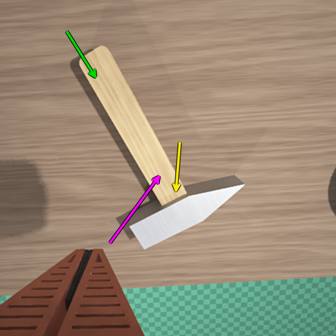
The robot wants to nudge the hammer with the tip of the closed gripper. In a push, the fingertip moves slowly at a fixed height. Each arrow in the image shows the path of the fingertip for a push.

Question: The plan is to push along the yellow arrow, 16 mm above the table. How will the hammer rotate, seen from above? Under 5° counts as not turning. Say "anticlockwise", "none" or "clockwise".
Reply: anticlockwise
